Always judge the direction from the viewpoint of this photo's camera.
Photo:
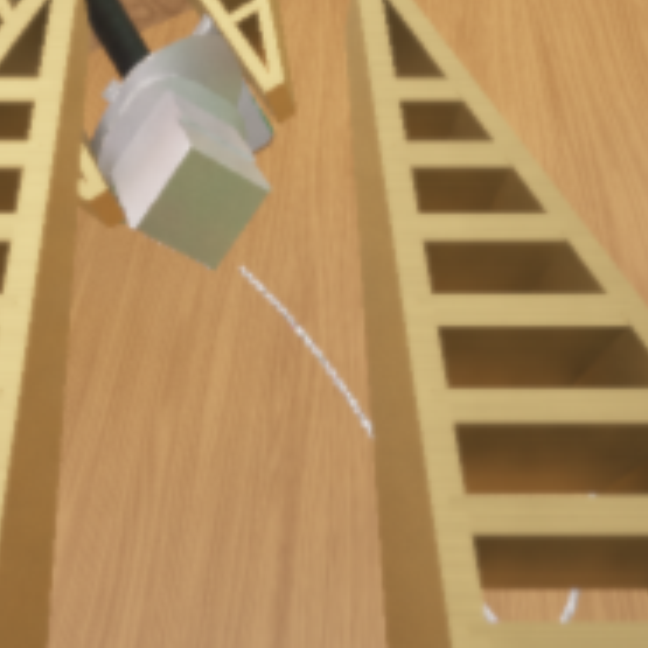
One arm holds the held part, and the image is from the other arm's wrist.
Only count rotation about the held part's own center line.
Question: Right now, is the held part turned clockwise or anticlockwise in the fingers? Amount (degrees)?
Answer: anticlockwise, 27°
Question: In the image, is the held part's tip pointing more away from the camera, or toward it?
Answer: toward
